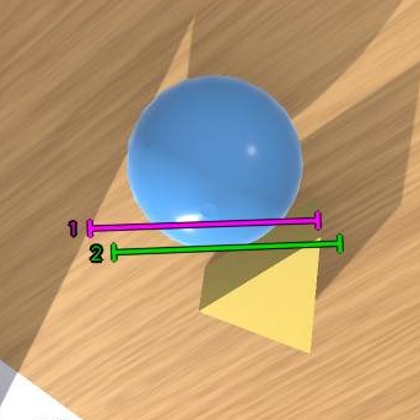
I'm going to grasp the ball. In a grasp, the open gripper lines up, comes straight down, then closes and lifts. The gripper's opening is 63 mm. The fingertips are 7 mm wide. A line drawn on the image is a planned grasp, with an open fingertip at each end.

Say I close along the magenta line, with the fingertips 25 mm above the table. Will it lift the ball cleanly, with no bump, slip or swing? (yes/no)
no
